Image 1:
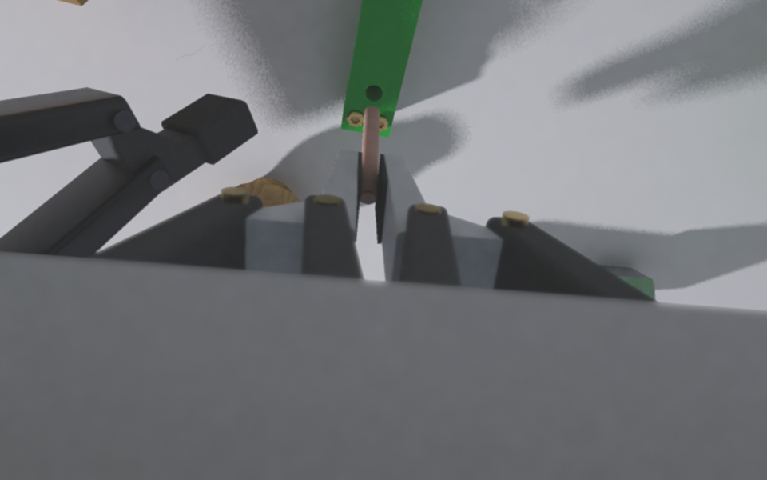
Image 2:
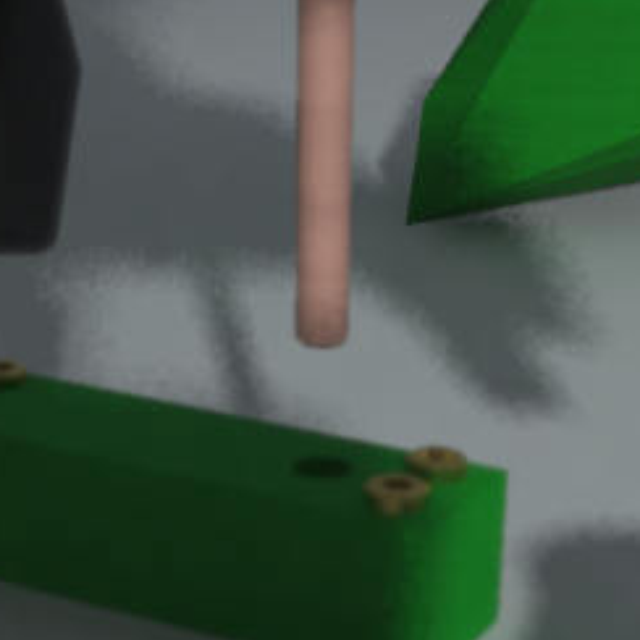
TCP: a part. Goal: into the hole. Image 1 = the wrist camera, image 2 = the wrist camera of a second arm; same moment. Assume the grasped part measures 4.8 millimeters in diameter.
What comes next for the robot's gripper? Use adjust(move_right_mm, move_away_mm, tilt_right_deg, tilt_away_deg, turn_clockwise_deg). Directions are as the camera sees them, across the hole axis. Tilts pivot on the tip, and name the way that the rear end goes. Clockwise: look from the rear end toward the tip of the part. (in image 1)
adjust(0.4, 0.0, 0, 0, 0)
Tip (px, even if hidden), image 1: [371, 112]
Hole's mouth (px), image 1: [373, 93]
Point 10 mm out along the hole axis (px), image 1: [373, 108]
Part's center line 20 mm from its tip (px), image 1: [370, 148]
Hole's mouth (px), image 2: [321, 466]
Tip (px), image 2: [321, 342]
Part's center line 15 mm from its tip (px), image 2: [323, 176]
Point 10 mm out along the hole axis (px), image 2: [322, 364]
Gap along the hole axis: 12 mm
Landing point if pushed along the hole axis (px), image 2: [319, 467]
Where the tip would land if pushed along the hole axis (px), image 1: [372, 93]
